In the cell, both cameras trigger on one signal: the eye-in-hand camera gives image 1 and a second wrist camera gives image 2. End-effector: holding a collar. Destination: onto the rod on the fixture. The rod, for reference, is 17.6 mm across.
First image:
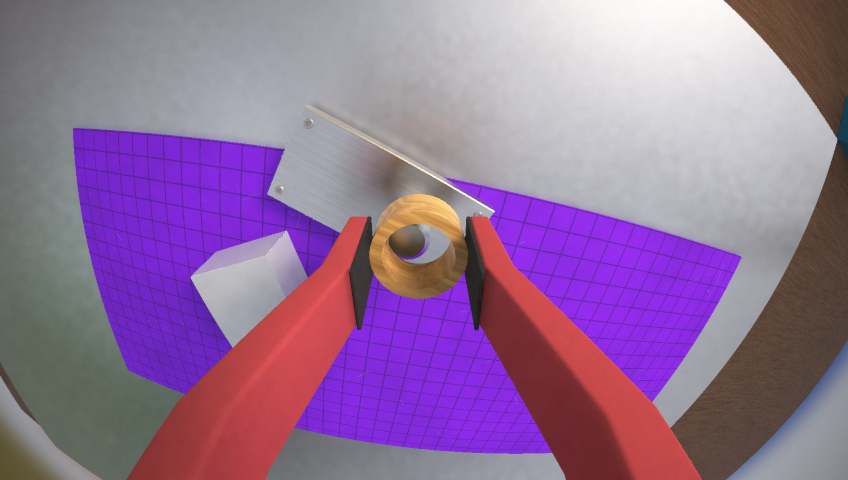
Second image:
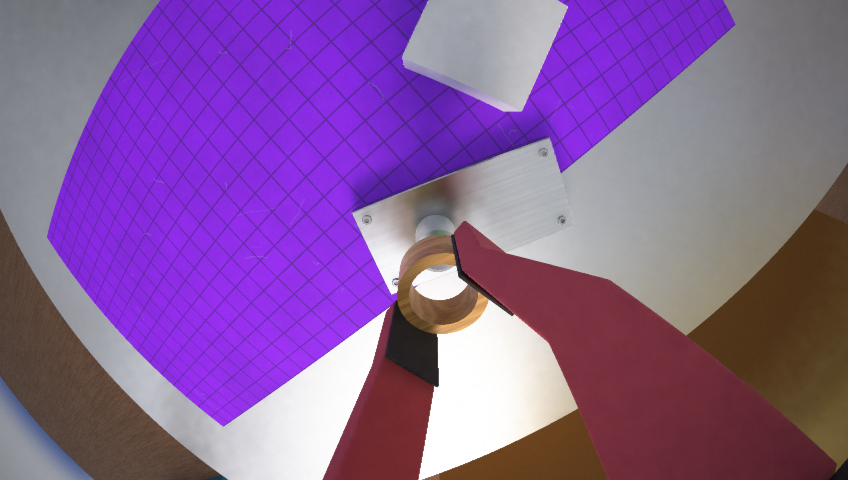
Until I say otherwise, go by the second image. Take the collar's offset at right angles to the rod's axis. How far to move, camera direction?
6.3 mm toward the camera.
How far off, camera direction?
6.3 mm too far from the camera.
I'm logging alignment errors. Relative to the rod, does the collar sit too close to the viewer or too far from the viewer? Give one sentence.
It sits too far from the viewer.
